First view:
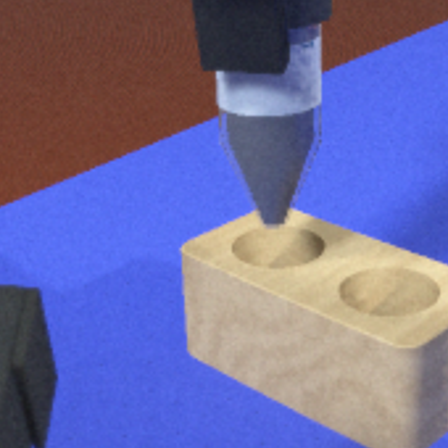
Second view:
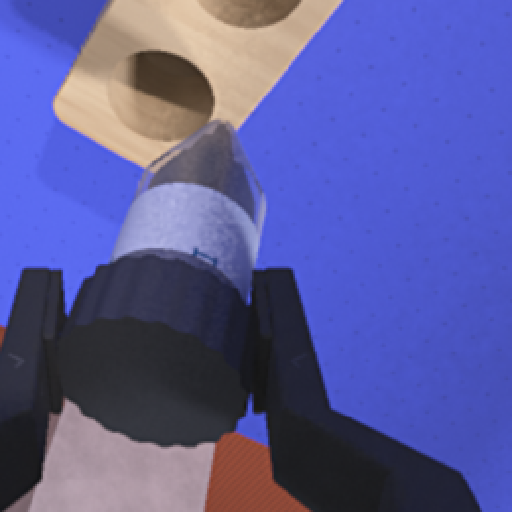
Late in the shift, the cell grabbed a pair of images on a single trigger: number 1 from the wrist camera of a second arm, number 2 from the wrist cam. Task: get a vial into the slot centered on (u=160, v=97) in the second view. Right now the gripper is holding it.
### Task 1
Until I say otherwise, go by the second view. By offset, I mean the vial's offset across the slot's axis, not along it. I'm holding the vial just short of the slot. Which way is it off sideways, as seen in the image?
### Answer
Right.
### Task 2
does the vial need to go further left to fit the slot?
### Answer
yes
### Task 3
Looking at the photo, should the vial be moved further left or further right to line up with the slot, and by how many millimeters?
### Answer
Further left, 16.0 mm
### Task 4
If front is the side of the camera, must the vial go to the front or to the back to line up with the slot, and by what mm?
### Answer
To the back, 7.2 mm.
